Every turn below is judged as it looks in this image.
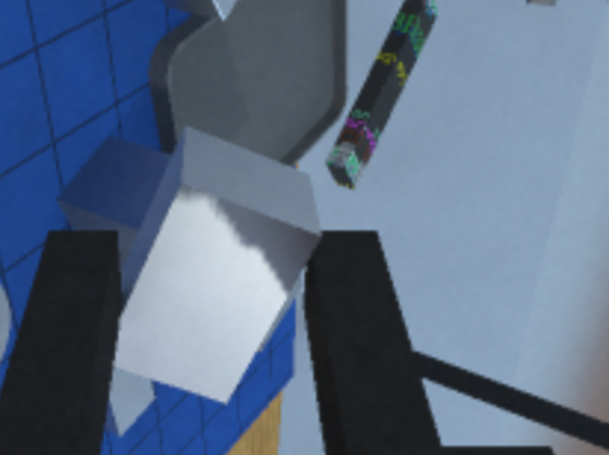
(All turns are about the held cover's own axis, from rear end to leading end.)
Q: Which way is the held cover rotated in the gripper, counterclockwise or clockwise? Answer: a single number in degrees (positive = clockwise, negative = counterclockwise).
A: 23
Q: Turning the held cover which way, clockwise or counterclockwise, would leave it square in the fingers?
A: counterclockwise
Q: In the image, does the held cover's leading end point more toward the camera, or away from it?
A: away
